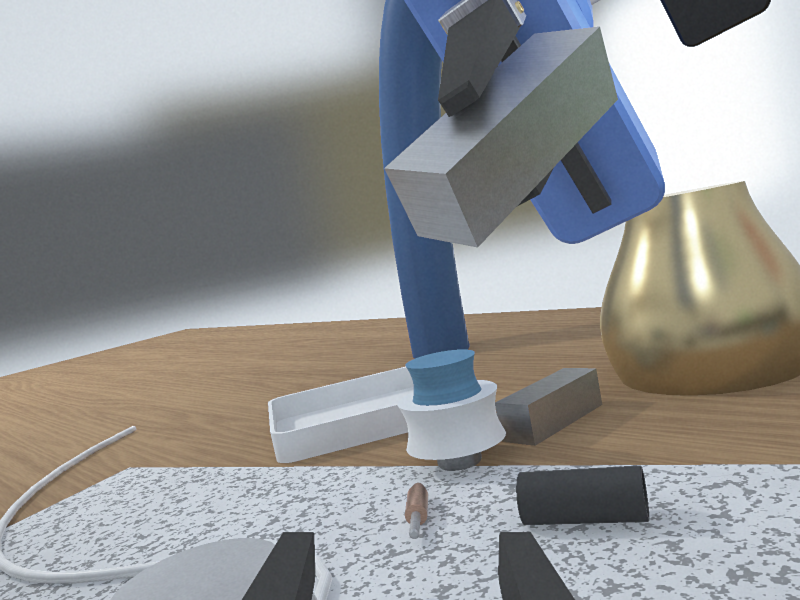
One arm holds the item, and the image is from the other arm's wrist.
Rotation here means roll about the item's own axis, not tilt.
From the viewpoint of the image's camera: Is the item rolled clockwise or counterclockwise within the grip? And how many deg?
clockwise, 16 degrees
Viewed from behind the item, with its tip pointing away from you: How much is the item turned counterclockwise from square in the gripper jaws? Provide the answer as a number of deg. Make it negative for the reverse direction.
+16
